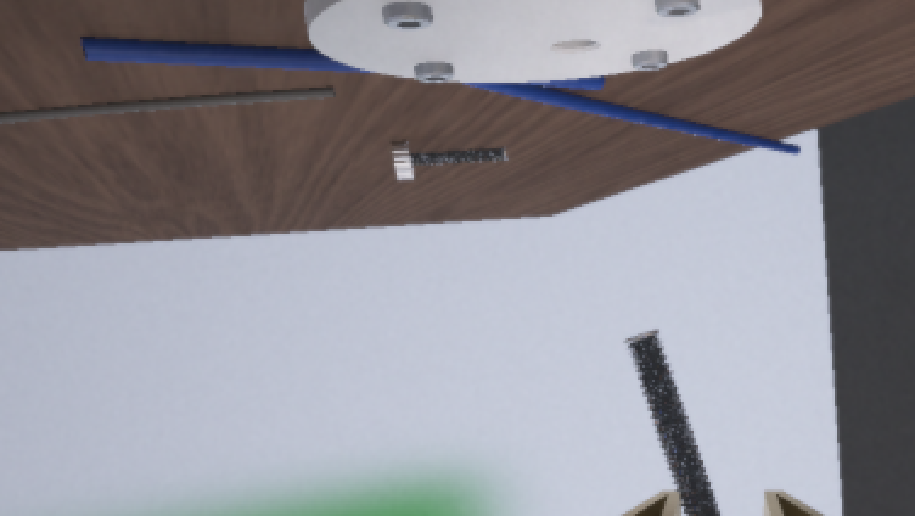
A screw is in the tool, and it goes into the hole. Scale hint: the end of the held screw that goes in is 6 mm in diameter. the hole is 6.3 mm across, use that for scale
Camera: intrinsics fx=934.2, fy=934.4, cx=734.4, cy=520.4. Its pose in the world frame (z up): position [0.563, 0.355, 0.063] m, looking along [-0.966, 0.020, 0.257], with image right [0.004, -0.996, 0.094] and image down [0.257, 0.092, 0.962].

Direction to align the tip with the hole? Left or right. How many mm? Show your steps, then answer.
Tip at (641, 334), hole at (575, 46)
Gap along the axis ≈ 41.5 mm
Pushed straight in, it lands at (606, 43)
Its miss has a component of 31.5 px right
Scale that way ≈ 6.96 px/mm
Offset = 31.5 / 6.96 = 4.5 mm
Answer: left, 4.5 mm

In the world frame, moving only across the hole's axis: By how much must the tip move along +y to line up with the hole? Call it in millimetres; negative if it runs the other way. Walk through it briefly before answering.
Move right ≈ -4.5 mm, along [-0.11, -0.99, 0.00]
Move to the far side ≈ 0.9 mm, along [-0.99, 0.11, 0.00]
y: -4.5 × -0.99 + 0.9 × 0.11 = 4.6 mm
Answer: +4.6

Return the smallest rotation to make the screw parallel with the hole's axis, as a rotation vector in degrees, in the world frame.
[-13, 1, 0]

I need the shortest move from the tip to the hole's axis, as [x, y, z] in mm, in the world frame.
[-0.4, 4.6, 0.0]

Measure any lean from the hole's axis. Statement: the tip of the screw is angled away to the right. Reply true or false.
false

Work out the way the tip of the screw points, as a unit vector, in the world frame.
[0.01, 0.22, -0.98]

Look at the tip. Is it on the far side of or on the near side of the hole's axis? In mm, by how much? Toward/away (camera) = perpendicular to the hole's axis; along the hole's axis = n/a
near side, 0.9 mm

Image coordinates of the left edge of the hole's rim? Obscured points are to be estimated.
(553, 48)

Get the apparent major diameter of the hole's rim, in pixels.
44 px

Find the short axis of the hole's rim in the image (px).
11 px

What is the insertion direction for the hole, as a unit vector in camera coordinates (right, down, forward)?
[-0.09, -0.96, -0.26]

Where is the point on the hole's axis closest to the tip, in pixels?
(611, 337)

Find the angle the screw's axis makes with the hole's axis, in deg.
13°
